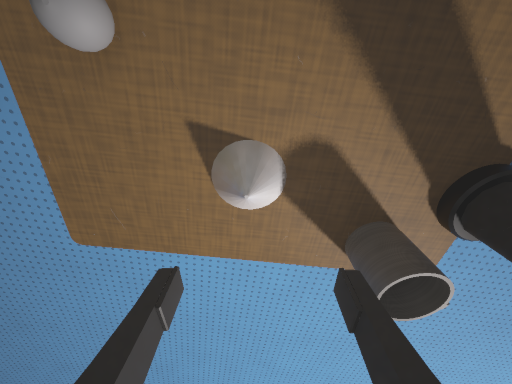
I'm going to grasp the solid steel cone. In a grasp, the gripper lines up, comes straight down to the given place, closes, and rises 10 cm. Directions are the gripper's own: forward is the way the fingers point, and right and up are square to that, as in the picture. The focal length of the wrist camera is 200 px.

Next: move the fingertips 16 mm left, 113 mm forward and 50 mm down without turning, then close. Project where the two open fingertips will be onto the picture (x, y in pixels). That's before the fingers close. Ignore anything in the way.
(211, 222) and (276, 222)

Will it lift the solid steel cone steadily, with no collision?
No

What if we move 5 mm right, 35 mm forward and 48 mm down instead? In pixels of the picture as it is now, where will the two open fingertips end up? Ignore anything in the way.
(216, 282) and (313, 283)

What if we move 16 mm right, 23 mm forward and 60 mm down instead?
(230, 308) and (332, 310)

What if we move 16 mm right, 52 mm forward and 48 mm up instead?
(226, 147) and (348, 147)

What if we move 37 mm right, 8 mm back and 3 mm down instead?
(262, 298) and (427, 300)

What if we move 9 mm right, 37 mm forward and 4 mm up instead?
(216, 222) and (331, 223)

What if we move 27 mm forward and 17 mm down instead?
(201, 259) and (315, 260)

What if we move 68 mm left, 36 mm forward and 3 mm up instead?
(93, 224) and (206, 224)
